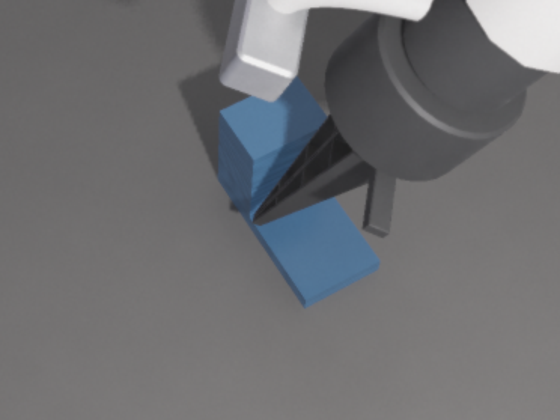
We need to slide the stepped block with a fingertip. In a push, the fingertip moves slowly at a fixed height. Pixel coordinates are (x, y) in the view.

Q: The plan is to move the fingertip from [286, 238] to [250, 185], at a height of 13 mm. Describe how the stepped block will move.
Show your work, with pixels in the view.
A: In the view, it goes mostly up.
The center of mass is at [280, 169]. Projected to the push's height, it's at [278, 184].
The push's line passes left of the center of mass.
Pushing up, left of the center of mass, turns it clockwise.
Answer: It slides, and turns clockwise by about 15° (seen from above).
